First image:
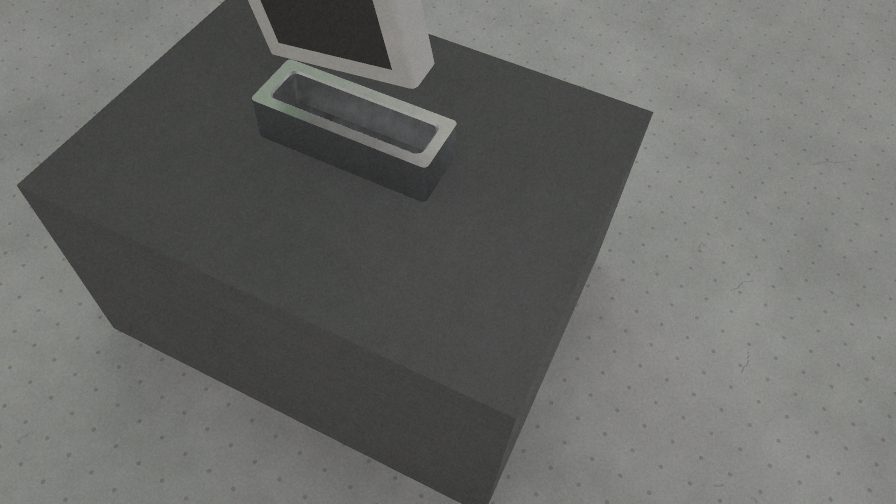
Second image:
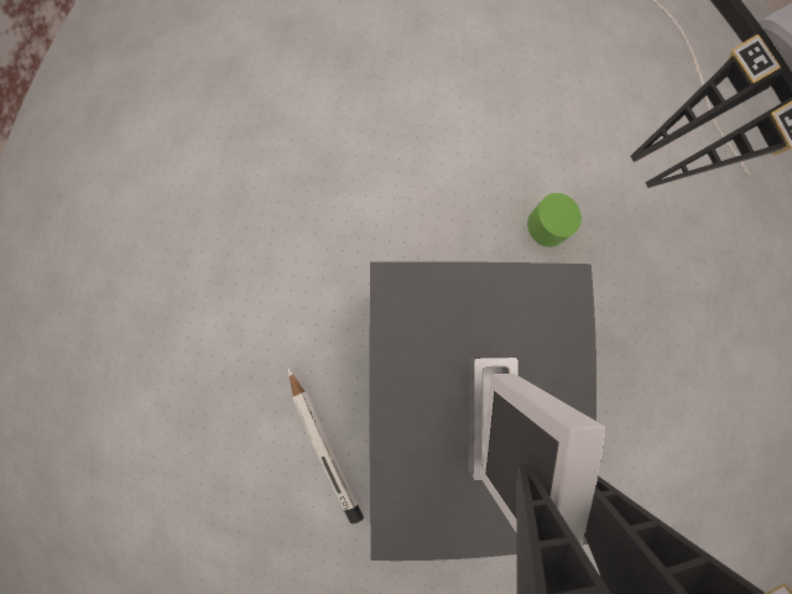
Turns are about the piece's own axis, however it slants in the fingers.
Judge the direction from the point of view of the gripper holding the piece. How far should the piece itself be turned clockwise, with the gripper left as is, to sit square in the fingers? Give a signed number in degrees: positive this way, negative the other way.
-3
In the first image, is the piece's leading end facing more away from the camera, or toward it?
away
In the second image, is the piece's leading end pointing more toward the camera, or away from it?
away
